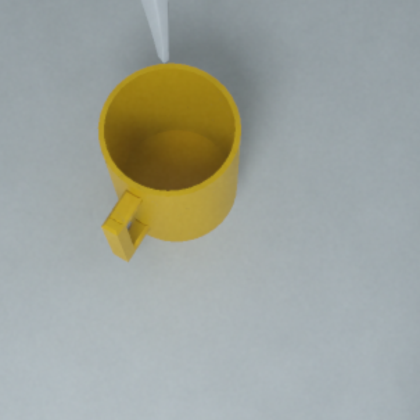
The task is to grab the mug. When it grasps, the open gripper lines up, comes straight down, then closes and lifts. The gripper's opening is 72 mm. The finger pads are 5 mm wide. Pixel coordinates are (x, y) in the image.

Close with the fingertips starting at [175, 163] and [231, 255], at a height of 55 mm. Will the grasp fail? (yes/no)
no
